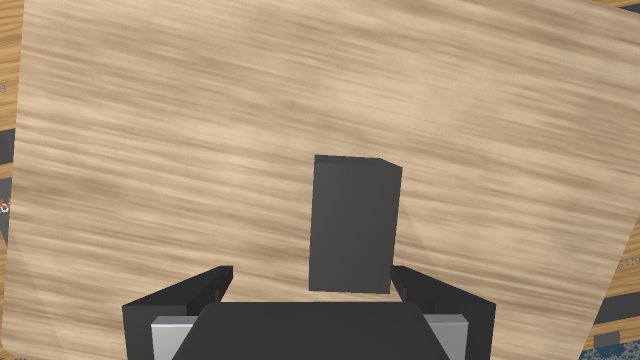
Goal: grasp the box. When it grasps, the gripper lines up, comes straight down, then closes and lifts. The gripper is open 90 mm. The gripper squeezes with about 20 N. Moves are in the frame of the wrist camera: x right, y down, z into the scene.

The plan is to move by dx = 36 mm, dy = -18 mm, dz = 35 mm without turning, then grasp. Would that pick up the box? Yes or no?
Yes

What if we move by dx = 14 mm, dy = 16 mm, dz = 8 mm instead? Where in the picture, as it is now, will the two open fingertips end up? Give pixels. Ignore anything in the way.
(260, 293) and (410, 292)

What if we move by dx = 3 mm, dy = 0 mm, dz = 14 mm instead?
(244, 264) and (388, 263)

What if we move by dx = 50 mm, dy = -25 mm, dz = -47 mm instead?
(321, 246) and (536, 245)
